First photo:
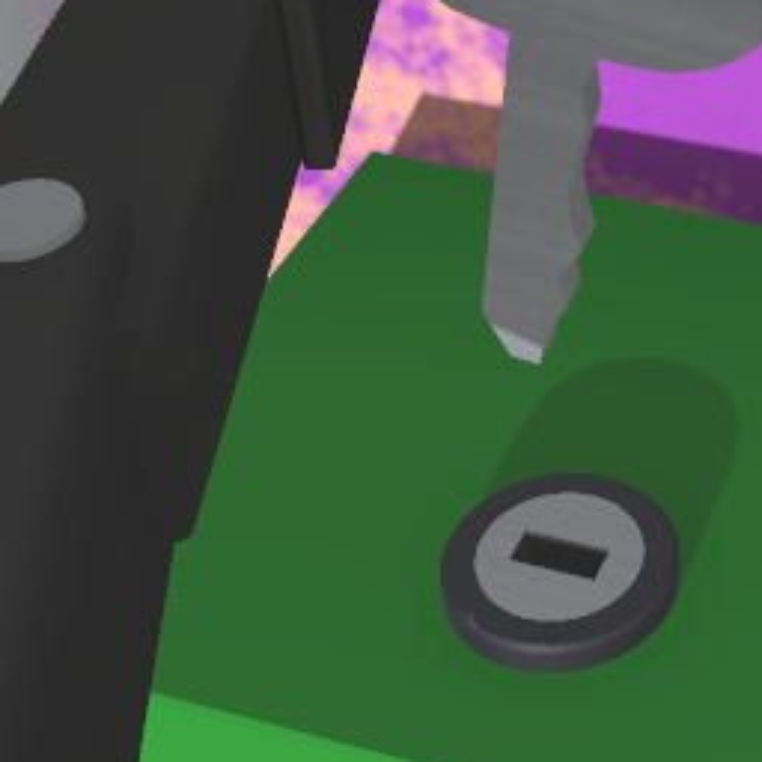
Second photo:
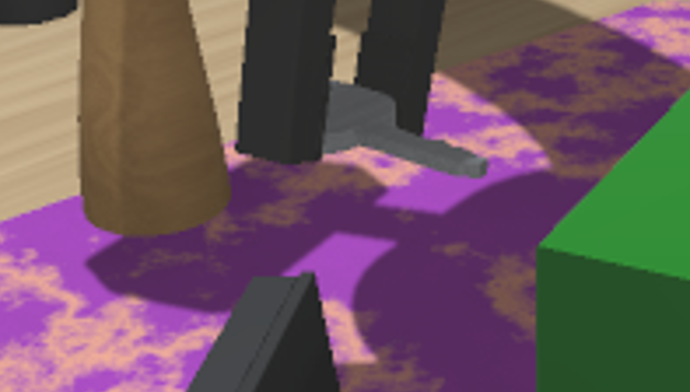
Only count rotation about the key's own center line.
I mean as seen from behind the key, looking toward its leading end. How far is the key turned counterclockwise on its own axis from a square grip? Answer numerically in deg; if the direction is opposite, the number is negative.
-16
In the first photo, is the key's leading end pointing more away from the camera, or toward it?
away
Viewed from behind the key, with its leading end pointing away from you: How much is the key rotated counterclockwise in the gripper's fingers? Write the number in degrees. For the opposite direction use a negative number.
-16
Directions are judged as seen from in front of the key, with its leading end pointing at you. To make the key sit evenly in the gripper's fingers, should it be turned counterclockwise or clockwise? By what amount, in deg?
clockwise, 16 deg
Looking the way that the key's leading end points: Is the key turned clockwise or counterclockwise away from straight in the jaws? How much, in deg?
clockwise, 16 deg
